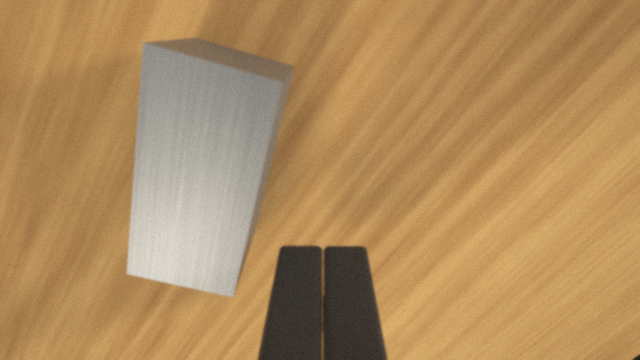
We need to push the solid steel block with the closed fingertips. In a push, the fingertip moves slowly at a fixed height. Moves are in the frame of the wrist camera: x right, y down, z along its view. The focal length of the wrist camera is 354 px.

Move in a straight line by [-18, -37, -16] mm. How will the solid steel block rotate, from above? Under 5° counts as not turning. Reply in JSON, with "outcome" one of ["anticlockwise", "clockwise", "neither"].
{"outcome": "anticlockwise"}

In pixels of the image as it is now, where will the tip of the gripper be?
[241, 124]

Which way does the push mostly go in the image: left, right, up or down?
up

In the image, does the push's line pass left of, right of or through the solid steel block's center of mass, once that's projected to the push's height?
Right of it
